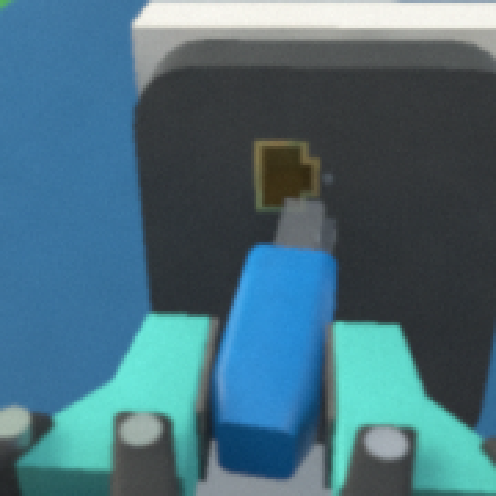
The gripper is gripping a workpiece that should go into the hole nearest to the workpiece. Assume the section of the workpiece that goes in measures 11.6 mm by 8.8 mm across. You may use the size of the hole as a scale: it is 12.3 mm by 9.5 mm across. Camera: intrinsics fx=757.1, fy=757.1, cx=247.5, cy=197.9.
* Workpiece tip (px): (304,226)
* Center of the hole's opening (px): (280,176)
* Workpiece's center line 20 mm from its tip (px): (288,300)
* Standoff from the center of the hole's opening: 7.3 mm
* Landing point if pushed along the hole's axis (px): (304,206)
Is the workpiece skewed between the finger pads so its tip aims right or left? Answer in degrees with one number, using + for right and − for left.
7
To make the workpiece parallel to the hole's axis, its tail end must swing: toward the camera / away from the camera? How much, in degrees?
6° toward
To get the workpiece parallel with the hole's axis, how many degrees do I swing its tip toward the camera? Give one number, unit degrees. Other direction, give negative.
-6
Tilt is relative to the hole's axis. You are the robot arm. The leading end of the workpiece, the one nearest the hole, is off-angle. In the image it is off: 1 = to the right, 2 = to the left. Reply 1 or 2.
1
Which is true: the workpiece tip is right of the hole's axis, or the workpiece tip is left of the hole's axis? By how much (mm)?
4.7 mm right
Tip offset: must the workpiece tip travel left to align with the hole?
Yes
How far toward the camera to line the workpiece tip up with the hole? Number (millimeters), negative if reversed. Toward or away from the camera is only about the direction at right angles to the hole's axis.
6.0
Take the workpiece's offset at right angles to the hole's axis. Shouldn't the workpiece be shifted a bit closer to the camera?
Yes
